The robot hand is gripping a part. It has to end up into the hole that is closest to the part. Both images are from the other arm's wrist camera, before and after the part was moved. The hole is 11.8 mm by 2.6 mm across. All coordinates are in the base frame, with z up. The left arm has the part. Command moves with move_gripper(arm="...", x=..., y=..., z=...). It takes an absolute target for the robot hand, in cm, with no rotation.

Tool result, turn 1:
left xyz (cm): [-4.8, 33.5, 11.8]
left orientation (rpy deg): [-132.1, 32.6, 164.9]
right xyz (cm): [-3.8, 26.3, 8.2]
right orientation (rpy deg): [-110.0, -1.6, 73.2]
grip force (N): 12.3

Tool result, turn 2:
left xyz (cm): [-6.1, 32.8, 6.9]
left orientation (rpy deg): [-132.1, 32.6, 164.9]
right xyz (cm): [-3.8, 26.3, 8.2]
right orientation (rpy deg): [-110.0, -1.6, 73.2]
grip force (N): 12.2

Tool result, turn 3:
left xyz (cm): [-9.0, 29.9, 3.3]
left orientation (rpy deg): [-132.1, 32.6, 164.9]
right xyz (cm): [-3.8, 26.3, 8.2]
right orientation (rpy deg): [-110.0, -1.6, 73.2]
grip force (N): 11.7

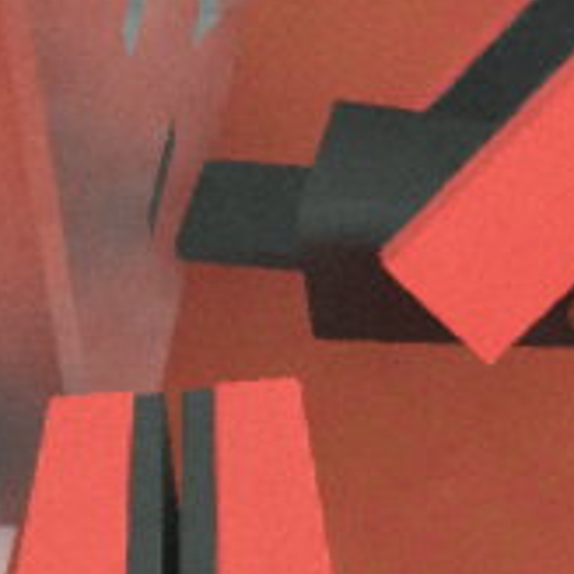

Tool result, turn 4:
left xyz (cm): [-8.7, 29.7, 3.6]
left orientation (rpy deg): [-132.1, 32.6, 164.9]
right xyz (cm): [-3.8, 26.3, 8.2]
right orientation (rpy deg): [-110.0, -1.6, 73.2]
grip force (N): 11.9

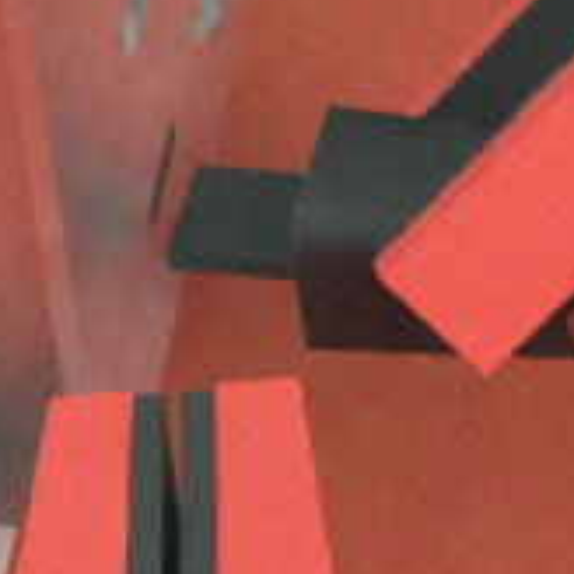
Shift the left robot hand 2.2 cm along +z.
move_gripper(arm="left", x=-8.7, y=29.7, z=5.8)
